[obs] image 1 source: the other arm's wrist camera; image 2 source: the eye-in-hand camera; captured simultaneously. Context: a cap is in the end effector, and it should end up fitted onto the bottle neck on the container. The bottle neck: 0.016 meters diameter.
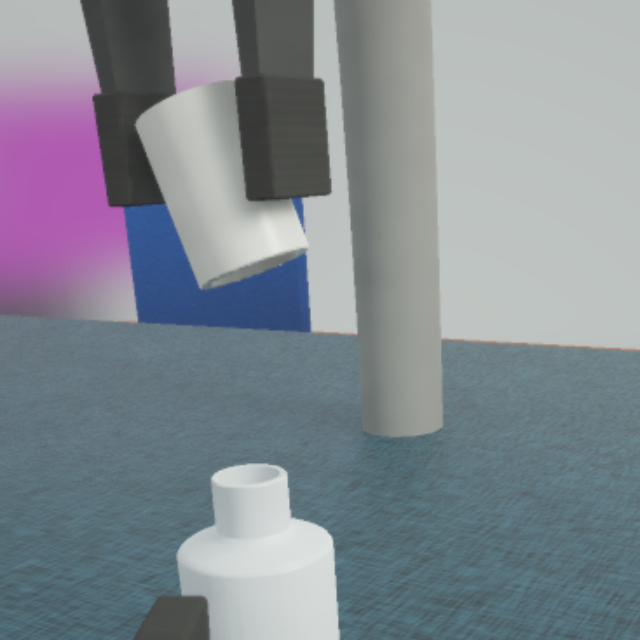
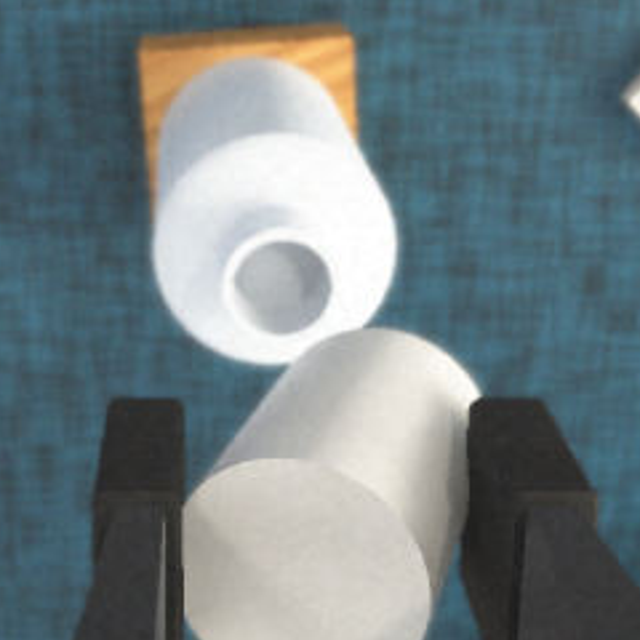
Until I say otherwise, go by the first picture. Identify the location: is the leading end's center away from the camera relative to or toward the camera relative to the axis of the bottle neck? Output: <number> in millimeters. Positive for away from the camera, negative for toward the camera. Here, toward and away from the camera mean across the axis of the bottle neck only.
-5.1

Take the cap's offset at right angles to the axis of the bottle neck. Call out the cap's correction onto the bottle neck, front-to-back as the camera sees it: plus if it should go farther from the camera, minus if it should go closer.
+5.1 mm

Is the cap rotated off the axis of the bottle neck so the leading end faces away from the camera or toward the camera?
toward

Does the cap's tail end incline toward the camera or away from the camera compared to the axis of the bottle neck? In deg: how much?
11.7° away

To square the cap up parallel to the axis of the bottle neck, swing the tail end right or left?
right
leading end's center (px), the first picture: (255, 269)
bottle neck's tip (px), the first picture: (248, 474)
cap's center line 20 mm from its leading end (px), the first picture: (215, 166)
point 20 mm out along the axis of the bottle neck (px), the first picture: (240, 381)
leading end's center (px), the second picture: (379, 429)
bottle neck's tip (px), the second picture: (282, 288)
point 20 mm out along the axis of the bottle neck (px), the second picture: (293, 342)
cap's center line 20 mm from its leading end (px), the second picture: (330, 519)
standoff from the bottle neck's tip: 42.5 mm
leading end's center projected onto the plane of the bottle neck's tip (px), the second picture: (336, 296)
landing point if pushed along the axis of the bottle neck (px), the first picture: (273, 480)

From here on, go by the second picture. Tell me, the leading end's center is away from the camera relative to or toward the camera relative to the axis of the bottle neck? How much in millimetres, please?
3.0 mm away

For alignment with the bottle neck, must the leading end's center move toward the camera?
yes
